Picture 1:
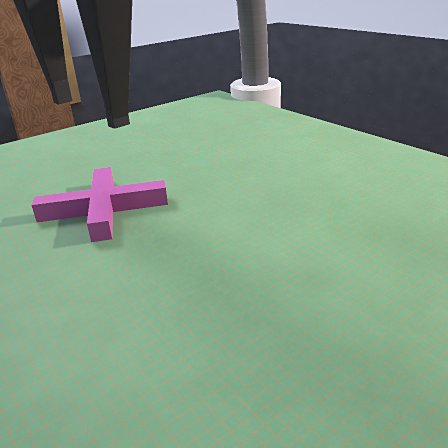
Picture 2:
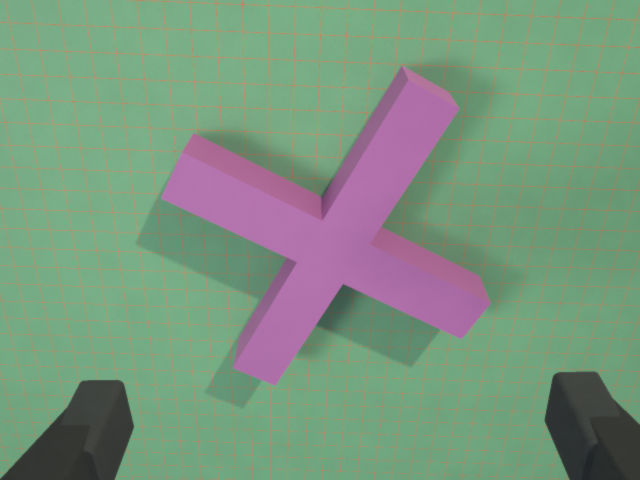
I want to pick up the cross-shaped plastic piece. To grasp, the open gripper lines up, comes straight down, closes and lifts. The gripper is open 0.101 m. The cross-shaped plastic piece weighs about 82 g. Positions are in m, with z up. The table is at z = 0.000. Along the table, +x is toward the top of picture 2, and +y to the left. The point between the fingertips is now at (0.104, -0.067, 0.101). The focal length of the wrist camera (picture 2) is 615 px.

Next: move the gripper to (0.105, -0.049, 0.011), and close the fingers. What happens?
It's held firmly, and lifts cleanly.

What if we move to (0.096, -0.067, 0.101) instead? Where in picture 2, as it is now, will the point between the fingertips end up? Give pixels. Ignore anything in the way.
(338, 425)

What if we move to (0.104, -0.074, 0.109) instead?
(371, 424)
